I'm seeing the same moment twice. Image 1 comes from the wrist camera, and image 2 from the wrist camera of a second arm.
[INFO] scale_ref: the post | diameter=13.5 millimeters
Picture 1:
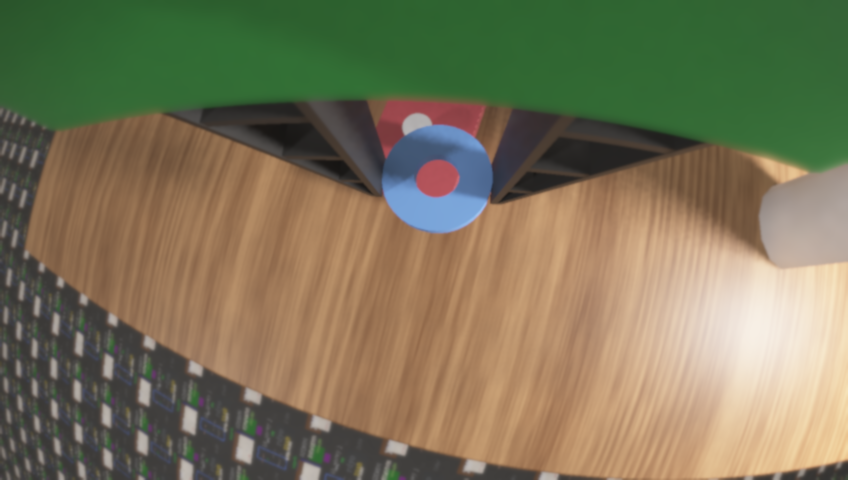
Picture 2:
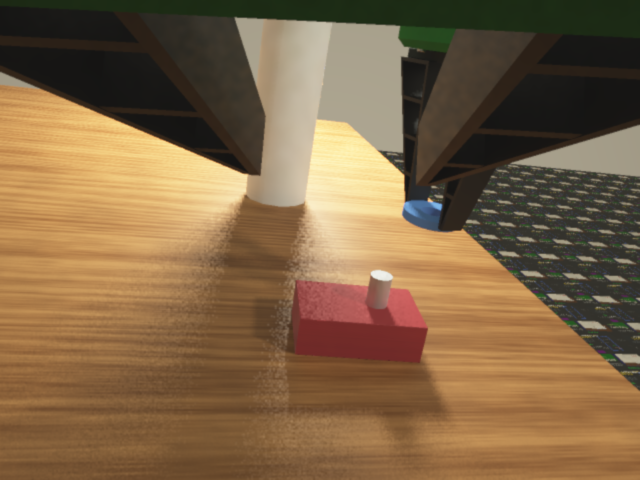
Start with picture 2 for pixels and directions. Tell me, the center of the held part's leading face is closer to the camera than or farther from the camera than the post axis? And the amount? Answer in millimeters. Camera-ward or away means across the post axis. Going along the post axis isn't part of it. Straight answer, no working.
29 mm farther

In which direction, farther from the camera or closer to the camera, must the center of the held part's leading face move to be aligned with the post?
closer

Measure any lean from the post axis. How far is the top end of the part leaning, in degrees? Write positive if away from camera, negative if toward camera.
-2°

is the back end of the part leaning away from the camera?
no

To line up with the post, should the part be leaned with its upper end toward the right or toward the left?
Its upper end should be leaned toward the left.
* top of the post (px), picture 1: (417, 126)
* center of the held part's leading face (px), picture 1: (437, 180)
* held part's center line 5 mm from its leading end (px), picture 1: (436, 176)
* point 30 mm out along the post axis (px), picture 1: (411, 94)
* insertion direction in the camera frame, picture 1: [0.06, 0.12, 0.99]
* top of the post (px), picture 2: (381, 275)
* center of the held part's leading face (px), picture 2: (430, 219)
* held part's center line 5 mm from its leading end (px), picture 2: (432, 212)
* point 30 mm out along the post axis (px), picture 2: (390, 229)
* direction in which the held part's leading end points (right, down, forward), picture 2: [-0.16, 0.90, 0.41]
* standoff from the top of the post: 31 mm
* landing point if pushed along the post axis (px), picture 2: (420, 265)
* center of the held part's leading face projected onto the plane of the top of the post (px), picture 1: (439, 201)

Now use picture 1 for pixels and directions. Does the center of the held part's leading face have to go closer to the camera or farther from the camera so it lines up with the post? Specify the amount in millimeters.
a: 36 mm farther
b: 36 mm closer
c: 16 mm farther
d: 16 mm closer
a
